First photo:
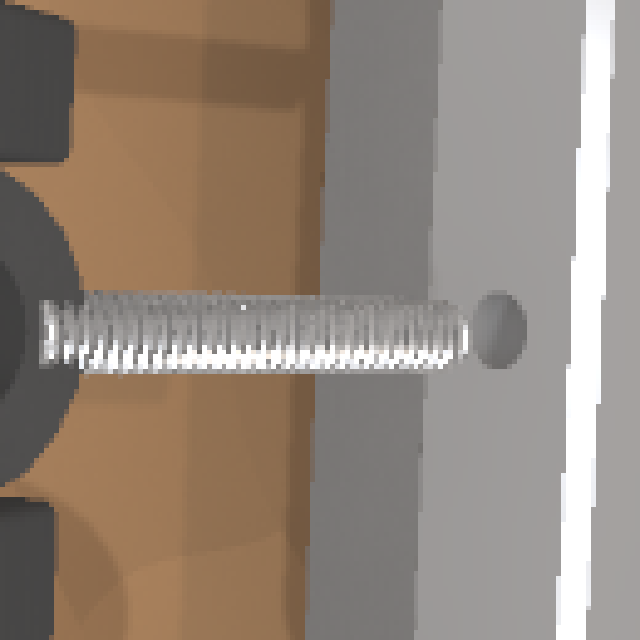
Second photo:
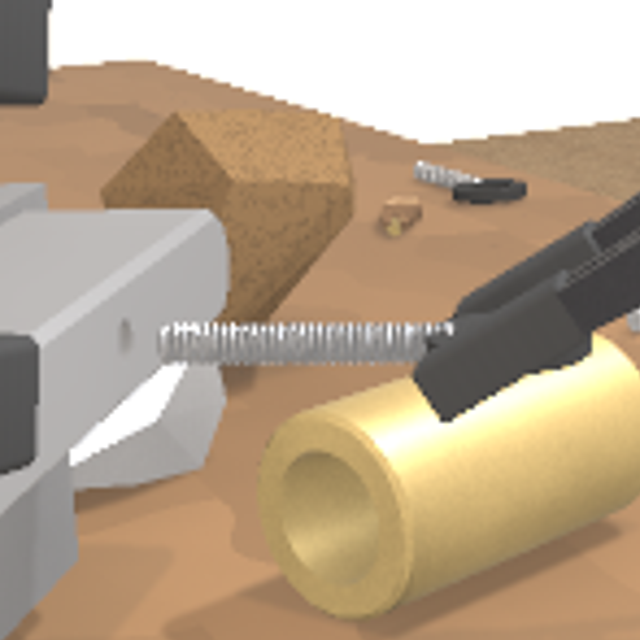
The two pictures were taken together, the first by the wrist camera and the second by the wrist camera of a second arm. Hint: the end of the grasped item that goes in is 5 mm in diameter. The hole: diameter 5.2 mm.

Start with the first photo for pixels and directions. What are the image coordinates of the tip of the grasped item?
[445, 337]
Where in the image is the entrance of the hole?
[498, 331]
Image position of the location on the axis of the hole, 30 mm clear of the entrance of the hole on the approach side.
[156, 325]
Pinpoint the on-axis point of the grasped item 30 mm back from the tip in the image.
[89, 332]
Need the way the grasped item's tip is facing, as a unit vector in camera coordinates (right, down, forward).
[0.68, -0.02, 0.74]
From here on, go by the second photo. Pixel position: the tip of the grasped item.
[164, 344]
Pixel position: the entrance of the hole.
[125, 341]
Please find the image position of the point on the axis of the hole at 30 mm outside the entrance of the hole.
[374, 339]
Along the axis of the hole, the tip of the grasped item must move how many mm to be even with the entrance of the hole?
5 mm
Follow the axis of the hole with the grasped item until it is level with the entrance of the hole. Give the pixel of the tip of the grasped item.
[127, 344]
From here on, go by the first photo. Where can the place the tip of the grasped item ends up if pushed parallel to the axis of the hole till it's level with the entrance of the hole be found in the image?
[491, 337]
